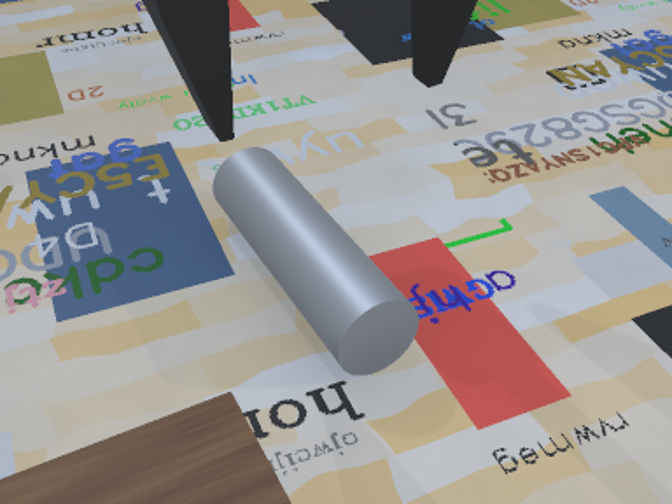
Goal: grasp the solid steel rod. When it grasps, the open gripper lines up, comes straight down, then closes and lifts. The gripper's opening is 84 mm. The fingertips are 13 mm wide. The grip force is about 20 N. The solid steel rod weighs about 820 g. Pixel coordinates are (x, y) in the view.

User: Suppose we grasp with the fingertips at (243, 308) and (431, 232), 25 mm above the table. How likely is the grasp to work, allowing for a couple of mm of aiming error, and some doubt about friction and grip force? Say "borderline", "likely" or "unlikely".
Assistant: unlikely
